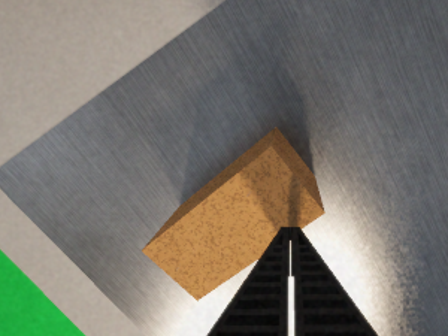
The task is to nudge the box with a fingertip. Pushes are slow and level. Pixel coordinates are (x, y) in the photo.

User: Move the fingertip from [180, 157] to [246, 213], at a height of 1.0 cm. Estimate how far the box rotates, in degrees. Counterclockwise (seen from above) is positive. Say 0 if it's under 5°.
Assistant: 30
